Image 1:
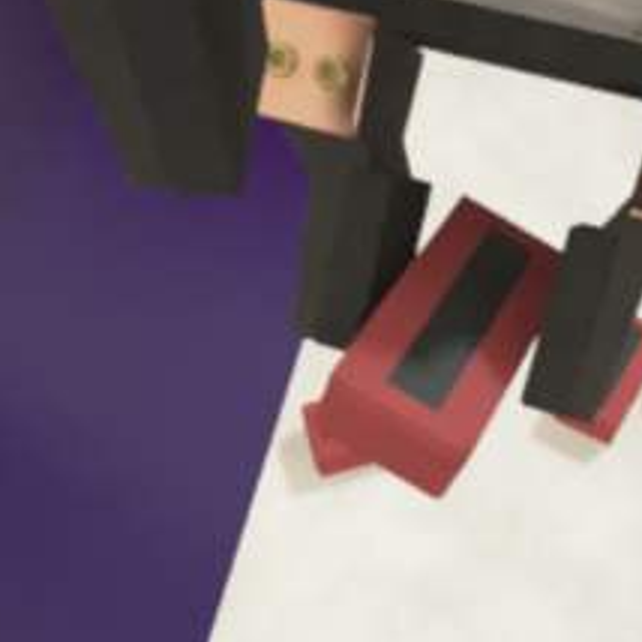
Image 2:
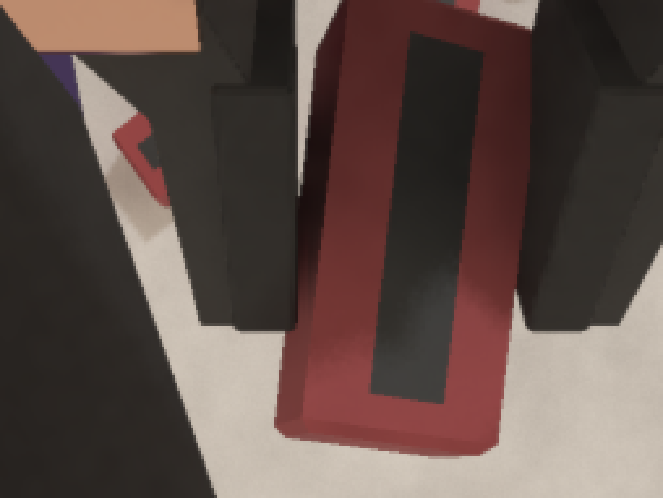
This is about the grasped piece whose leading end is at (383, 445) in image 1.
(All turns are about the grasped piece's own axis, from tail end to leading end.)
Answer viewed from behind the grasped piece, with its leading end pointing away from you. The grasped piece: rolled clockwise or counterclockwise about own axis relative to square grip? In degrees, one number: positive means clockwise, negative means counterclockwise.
-14.5

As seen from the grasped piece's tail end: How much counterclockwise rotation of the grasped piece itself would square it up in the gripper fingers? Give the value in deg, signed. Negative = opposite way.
-14.5

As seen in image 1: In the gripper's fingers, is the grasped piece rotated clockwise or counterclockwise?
Clockwise

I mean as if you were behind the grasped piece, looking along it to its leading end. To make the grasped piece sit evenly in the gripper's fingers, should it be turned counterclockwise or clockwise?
Clockwise
